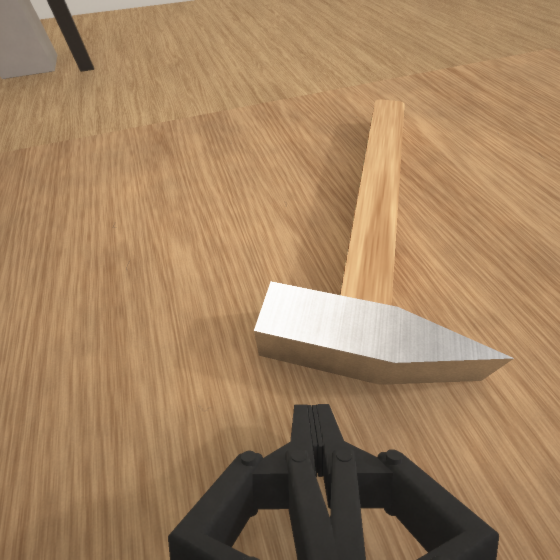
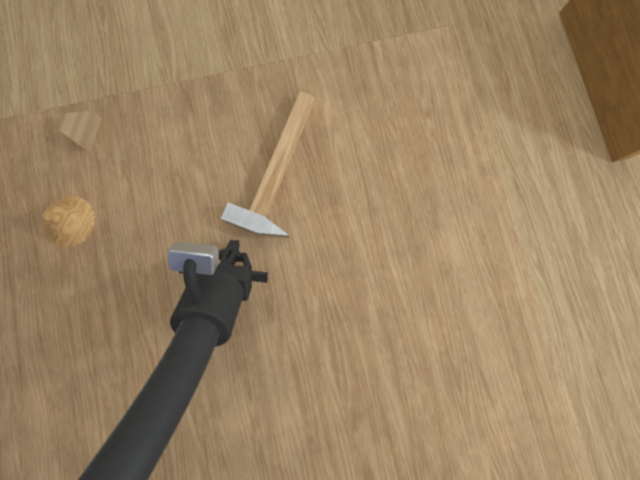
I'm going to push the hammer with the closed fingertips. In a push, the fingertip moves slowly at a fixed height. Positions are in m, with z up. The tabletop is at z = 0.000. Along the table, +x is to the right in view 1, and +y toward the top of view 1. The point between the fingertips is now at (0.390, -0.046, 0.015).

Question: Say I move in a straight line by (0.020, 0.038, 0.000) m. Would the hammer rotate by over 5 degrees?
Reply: No.

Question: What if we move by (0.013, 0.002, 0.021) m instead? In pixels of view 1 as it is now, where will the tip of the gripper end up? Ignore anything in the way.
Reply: (352, 396)
